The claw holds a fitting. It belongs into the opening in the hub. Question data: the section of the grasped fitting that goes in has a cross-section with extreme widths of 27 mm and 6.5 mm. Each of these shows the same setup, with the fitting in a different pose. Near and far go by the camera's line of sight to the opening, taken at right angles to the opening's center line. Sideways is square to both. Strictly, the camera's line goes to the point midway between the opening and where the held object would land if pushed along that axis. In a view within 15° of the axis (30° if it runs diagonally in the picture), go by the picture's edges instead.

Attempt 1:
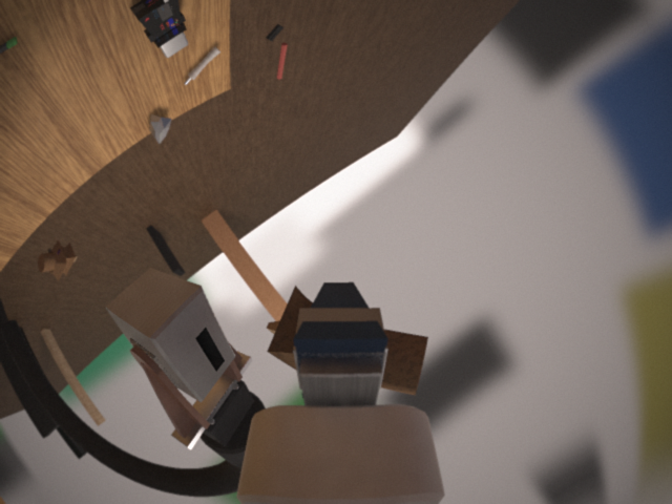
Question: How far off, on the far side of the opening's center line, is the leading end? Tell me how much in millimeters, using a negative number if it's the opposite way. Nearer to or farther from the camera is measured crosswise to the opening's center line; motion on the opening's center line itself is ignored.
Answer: 18.9

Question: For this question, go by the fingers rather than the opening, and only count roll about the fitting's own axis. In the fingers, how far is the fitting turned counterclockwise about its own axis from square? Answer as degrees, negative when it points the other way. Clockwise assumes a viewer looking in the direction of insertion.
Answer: 28

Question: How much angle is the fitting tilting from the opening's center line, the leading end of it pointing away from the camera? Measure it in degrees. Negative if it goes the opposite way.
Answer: 3

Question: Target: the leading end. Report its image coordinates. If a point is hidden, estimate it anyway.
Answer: [272, 329]

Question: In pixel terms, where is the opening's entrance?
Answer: [211, 350]

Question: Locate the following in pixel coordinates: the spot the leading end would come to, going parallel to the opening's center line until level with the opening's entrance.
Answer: [243, 320]

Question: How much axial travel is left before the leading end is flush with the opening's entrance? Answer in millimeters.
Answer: 20.8 mm

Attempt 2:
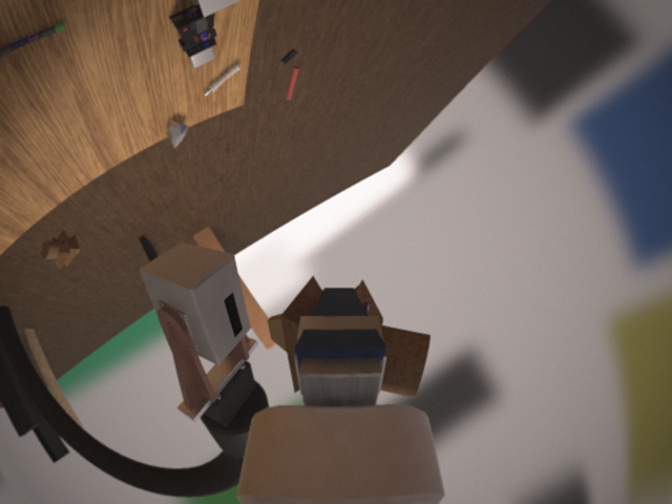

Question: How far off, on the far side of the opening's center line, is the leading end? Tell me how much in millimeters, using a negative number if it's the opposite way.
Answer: 0.0

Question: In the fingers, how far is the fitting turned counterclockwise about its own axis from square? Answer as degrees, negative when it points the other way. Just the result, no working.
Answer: 0

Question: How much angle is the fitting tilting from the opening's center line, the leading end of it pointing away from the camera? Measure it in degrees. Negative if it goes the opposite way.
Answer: 0

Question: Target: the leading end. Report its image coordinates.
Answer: [270, 328]

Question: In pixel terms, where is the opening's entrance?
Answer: [233, 315]

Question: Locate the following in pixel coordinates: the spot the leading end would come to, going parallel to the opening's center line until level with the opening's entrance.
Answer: [233, 315]

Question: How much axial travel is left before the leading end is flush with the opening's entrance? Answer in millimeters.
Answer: 25.9 mm

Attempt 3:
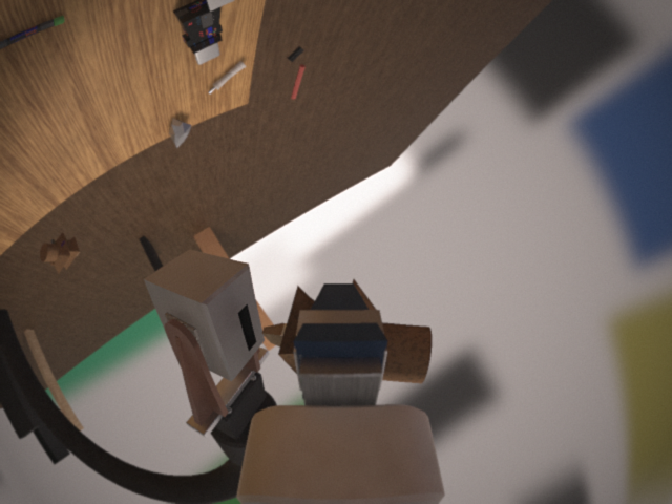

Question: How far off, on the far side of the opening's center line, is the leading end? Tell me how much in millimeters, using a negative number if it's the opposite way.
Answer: 0.7

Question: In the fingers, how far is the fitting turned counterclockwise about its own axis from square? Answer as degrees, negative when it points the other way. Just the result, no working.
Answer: 24

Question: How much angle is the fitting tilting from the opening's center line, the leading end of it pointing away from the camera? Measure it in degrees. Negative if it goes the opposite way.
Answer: -5

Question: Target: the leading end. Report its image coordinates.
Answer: [267, 335]

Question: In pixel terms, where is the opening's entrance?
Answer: [247, 328]

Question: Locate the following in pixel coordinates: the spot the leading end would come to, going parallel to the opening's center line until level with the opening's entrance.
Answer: [248, 328]

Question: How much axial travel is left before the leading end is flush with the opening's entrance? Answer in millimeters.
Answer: 12.3 mm

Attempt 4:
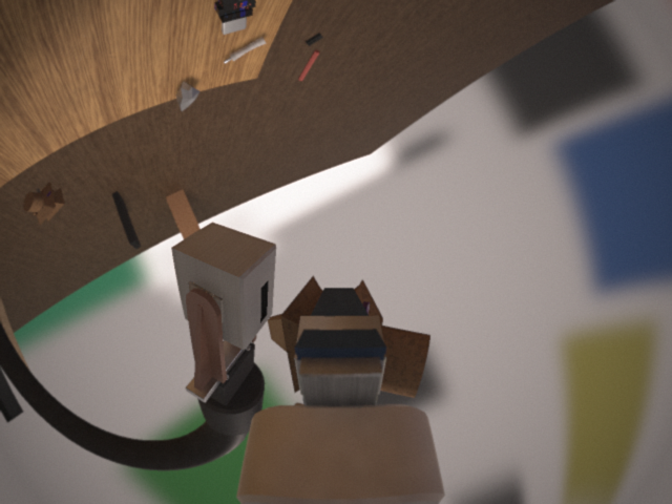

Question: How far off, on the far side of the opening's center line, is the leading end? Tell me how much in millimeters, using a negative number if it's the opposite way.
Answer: -11.2

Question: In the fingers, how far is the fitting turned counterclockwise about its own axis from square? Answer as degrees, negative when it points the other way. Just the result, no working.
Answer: 0

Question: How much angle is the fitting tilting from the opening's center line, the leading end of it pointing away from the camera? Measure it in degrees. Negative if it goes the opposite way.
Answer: 10

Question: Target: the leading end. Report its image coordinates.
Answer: [270, 328]

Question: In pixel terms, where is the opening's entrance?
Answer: [264, 302]

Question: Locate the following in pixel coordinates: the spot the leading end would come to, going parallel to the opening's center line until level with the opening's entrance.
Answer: [249, 319]

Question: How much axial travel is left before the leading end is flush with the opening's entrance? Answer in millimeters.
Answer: 13.3 mm

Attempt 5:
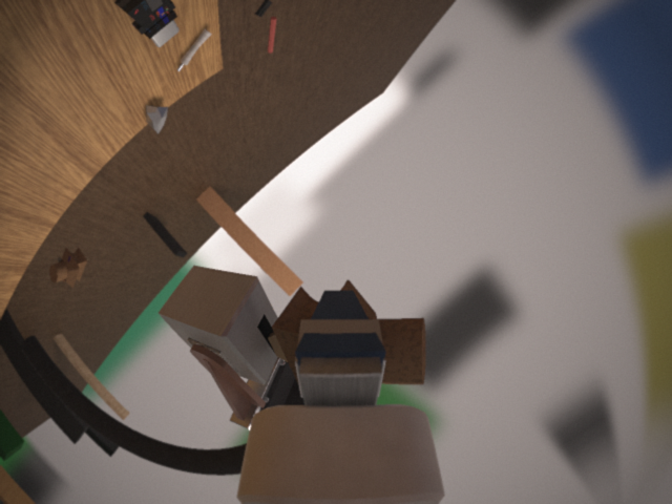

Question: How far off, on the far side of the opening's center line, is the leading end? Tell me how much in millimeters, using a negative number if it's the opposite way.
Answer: 2.8

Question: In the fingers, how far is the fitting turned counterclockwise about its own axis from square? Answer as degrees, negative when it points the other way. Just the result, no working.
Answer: 0

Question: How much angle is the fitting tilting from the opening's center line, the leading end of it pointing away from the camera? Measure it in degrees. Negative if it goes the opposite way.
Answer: 6

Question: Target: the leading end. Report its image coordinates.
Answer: [273, 345]

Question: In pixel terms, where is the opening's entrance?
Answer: [269, 334]

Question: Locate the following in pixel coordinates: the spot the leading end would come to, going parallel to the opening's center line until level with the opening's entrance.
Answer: [269, 344]

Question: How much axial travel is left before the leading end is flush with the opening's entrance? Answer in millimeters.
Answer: 2.5 mm

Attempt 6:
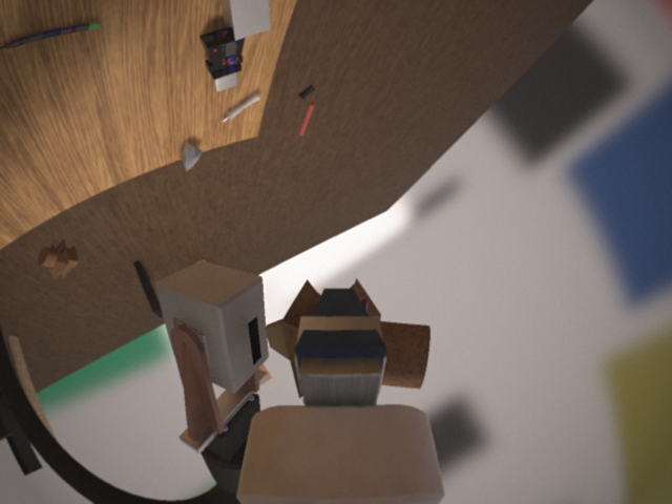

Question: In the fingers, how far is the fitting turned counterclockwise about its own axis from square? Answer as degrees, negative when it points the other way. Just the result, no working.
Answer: 0

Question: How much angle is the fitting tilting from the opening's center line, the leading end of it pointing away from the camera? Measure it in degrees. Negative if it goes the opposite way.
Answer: -2

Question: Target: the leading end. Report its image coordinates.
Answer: [268, 335]

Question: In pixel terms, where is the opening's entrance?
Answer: [255, 341]

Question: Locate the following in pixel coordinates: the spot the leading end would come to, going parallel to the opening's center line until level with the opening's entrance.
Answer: [257, 332]

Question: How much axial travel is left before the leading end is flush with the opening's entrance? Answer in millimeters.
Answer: 7.1 mm

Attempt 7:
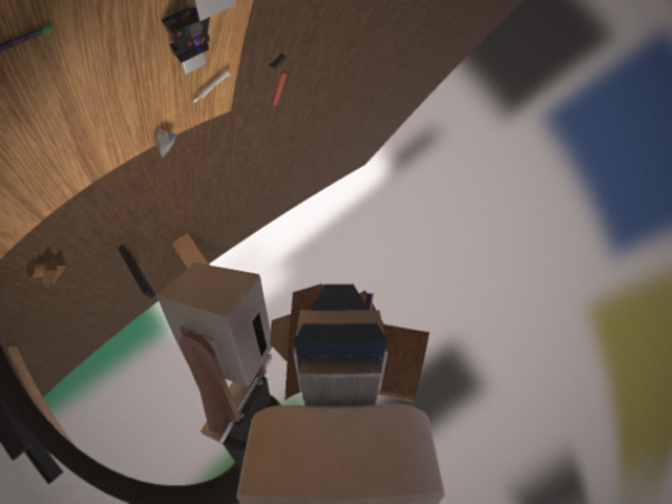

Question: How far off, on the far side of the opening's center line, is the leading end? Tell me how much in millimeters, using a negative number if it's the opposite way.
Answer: -4.1

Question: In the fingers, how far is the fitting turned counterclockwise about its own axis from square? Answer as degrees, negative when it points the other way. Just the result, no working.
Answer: -25

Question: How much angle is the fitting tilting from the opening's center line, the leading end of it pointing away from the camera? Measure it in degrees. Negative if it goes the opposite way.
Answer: 6

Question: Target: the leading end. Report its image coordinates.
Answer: [272, 331]

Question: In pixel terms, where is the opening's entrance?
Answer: [260, 335]

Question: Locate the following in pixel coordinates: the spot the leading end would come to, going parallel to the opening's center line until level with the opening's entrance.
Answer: [258, 328]

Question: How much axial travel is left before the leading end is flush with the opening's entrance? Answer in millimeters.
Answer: 8.6 mm

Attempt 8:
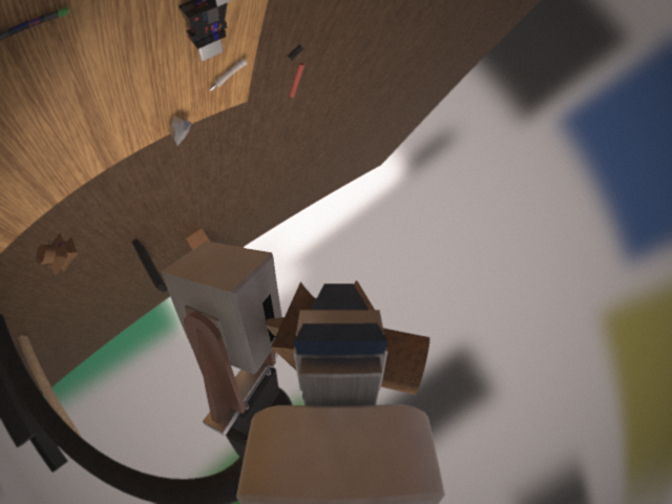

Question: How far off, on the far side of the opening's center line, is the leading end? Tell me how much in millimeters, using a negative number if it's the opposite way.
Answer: 2.1

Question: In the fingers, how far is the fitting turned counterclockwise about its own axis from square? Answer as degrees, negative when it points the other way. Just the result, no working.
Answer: 25

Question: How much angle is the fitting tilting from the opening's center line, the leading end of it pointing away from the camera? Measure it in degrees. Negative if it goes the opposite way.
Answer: 1

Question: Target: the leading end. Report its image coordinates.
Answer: [270, 327]

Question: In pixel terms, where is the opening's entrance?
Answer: [270, 319]

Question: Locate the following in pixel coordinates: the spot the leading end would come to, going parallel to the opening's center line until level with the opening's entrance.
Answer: [270, 327]

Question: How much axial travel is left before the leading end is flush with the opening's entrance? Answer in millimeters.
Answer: 0.3 mm
